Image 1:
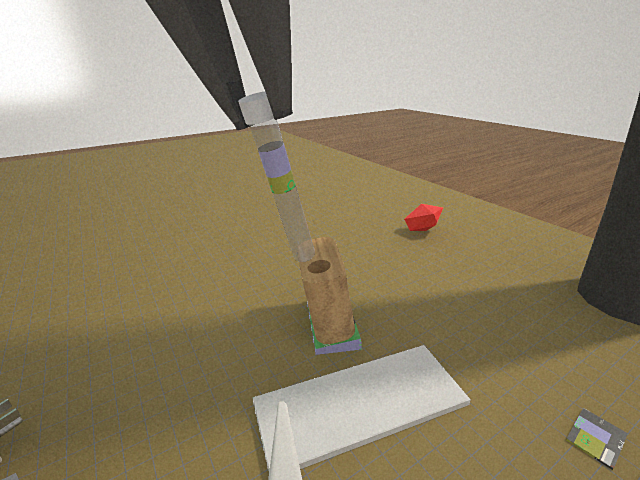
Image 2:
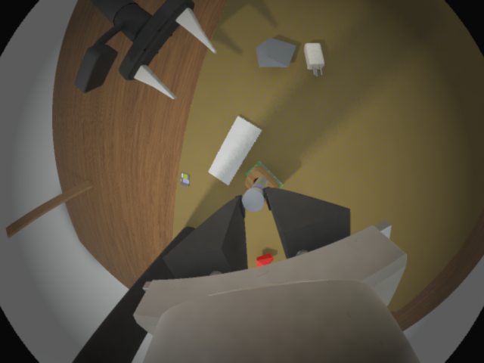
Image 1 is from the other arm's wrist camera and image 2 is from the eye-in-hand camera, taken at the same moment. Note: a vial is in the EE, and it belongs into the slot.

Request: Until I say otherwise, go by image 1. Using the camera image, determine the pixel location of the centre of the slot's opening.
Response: [319, 266]
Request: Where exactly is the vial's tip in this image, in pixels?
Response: [304, 255]
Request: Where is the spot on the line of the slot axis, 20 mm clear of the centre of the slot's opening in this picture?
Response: [314, 244]
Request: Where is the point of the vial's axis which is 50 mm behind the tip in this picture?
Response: [287, 199]
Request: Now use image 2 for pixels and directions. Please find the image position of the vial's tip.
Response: [262, 181]
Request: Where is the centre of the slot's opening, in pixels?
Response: [258, 183]
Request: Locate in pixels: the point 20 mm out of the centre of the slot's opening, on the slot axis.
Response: [257, 186]
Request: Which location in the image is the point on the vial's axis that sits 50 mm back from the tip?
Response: [259, 187]
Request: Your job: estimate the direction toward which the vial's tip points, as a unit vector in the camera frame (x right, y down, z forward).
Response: [0.18, -0.14, 0.97]
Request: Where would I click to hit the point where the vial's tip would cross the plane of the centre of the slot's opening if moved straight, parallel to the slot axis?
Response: [262, 179]
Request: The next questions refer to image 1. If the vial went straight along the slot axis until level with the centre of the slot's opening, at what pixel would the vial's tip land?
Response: [307, 268]
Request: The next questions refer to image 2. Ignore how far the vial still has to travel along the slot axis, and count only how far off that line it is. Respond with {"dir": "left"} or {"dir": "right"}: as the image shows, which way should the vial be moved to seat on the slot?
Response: {"dir": "left"}
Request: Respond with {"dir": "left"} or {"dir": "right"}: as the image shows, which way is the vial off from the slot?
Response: {"dir": "right"}
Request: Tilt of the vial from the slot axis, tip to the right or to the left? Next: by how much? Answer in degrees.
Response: Right, 3 degrees
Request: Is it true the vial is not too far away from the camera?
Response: Yes
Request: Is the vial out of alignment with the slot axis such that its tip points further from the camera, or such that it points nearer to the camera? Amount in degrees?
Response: Further, 6 degrees
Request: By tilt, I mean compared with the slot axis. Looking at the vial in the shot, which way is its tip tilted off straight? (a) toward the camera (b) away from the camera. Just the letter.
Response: b
